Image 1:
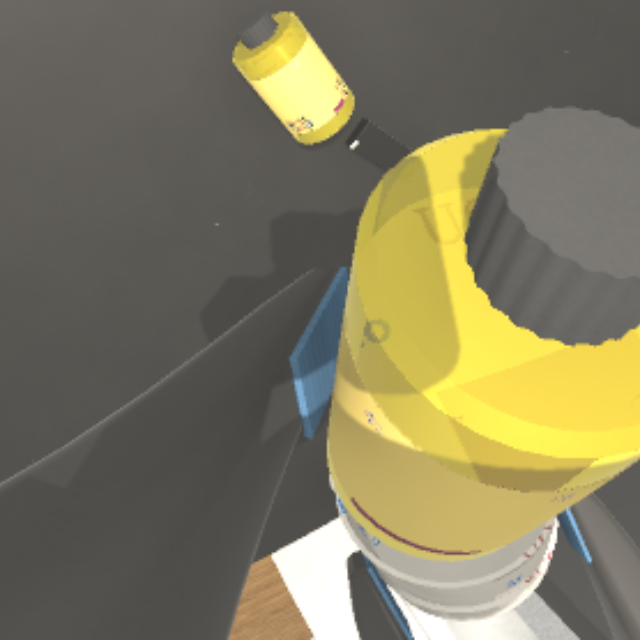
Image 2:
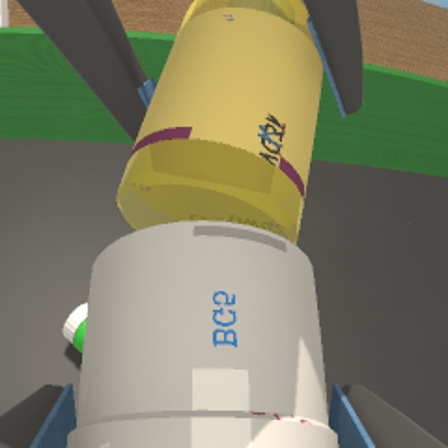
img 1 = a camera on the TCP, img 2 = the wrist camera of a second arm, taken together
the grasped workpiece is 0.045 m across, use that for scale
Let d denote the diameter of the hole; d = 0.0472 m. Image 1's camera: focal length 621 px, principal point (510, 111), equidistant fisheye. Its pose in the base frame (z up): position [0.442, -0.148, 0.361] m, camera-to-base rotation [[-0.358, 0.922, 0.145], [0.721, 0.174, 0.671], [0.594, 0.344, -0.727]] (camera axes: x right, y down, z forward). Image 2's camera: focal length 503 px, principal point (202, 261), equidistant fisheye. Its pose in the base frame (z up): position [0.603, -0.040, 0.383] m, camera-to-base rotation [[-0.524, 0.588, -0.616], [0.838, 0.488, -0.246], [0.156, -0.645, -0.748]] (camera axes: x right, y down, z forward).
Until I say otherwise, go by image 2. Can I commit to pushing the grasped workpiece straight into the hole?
No. Swing the grasped workpiece's tail end 13 deg to the left and 9 deg away from the viewer, pivoting on its leading end. Then slide it straight in.
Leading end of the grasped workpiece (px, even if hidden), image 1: (441, 454)
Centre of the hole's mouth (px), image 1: (447, 480)
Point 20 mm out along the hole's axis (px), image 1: (438, 448)
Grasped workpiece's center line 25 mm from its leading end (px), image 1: (470, 409)
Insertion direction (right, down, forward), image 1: [0.00, 0.79, 0.61]
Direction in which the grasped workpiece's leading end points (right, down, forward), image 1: [-0.28, 0.74, 0.61]
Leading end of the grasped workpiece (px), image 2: (203, 230)
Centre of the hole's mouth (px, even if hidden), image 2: (202, 285)
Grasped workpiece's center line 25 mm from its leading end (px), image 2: (225, 146)
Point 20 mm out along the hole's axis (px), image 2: (202, 212)
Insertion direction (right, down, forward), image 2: [0.00, 0.86, -0.51]
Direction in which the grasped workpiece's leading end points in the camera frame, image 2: [-0.23, 0.91, -0.36]
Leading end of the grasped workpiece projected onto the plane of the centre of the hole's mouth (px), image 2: (203, 286)
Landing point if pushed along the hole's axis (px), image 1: (447, 478)
